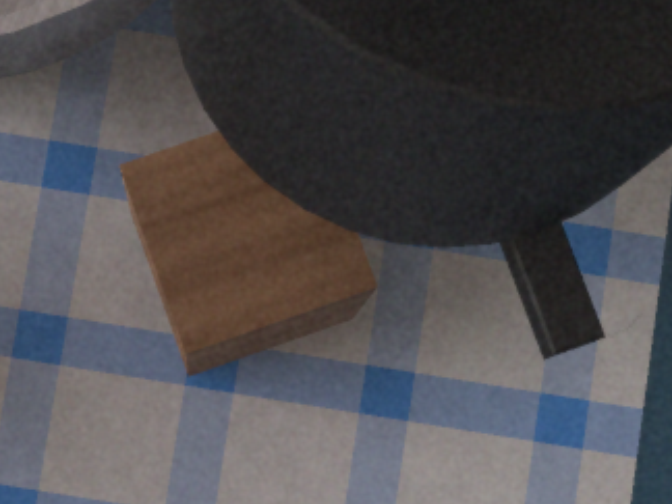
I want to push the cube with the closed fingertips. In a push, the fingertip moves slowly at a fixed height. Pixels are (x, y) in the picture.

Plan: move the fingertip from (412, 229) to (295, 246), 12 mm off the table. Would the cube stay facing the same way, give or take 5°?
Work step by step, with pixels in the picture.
In the picture, it goes mostly left.
The center of mass is at (244, 247). Projected to the push's height, it's at (243, 254).
The push's line passes through the center of mass.
Pushing left, through the center of mass, slides it with almost no turn.
Answer: Yes
